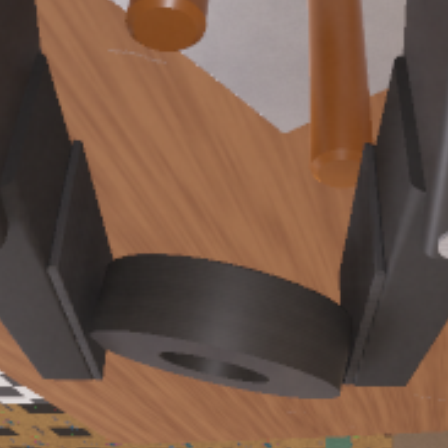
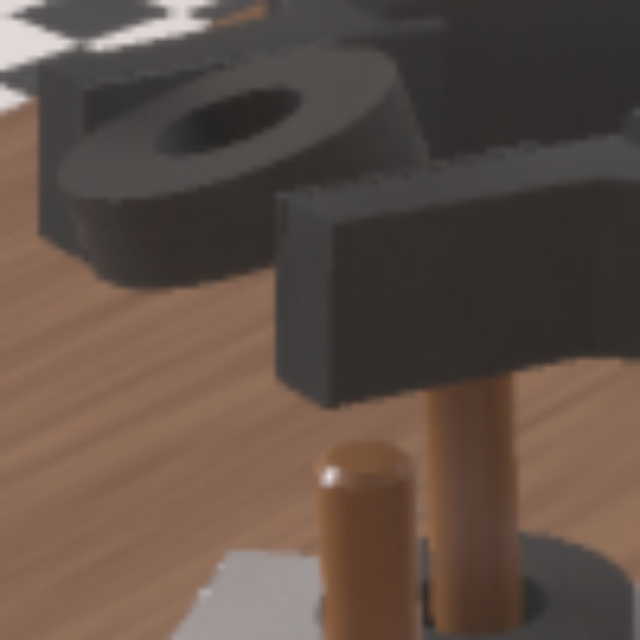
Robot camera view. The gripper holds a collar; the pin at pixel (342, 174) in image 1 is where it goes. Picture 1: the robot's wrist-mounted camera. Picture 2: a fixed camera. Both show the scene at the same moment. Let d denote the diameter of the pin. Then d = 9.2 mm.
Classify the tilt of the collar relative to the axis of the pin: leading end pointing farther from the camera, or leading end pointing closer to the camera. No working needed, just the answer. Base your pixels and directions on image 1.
Closer
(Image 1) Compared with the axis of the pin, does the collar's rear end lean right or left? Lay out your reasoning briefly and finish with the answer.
Leading end at (229, 298)
10 mm back along its center line: (212, 373)
If it were straight, that would be at (226, 371)
The difference has a component of 15.4 px left
At about 7.89 px/mm, that's 15.4 / 7.89 = 2.0 mm
Its rear end leans asin(2.0 / 10) = 12° that way, so its leading end points right
=> Left
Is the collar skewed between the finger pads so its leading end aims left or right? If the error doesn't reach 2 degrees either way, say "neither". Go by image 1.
Right
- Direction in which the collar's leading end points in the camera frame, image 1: [0.22, -0.96, 0.15]
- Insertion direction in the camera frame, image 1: [0.03, -0.94, 0.35]
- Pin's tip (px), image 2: (364, 457)
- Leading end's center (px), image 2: (260, 211)
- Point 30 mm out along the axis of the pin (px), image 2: (348, 157)
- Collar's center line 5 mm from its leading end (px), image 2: (242, 163)
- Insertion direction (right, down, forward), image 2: [0.00, 0.90, 0.43]
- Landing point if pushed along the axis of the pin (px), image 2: (272, 404)
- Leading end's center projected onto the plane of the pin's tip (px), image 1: (236, 171)
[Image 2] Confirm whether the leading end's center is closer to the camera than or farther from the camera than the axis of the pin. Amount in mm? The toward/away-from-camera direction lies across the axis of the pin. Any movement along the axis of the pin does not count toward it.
12.6 mm farther
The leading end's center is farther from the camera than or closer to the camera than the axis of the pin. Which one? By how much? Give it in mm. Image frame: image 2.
12.6 mm farther
